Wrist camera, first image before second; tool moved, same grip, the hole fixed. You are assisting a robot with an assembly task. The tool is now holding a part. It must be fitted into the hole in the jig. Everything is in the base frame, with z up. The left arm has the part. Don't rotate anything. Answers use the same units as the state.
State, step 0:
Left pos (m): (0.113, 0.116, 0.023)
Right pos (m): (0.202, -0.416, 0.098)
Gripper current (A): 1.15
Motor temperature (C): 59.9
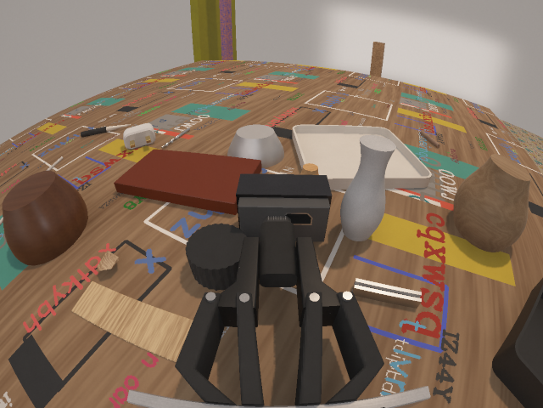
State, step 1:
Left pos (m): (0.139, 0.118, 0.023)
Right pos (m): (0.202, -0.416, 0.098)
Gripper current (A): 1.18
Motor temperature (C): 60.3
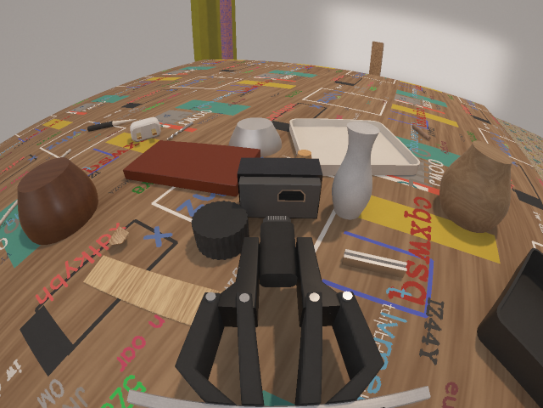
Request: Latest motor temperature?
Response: 60.3 C
